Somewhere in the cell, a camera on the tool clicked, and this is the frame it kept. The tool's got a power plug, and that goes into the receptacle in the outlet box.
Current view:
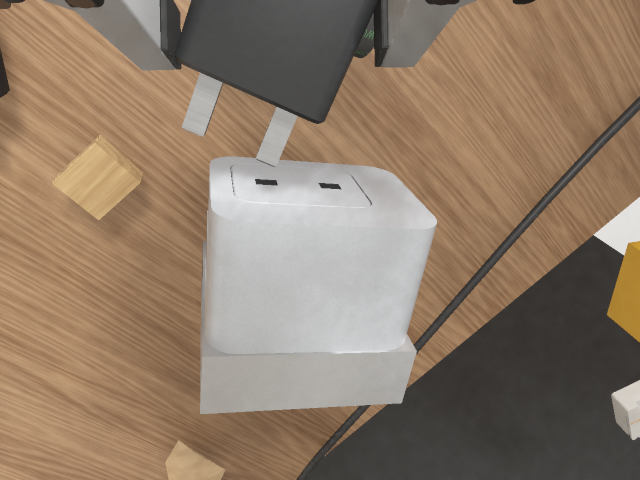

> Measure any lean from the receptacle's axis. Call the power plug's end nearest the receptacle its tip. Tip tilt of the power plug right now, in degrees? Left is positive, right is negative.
+16°

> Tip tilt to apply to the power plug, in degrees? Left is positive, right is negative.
-16°

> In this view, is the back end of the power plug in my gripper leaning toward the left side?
No

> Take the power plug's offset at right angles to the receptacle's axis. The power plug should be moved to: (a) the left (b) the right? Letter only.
b

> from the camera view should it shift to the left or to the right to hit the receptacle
to the right

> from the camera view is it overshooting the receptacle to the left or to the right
to the left

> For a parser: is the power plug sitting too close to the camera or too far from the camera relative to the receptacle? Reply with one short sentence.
It is too close to the camera.

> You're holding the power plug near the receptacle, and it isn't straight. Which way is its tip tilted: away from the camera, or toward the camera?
toward
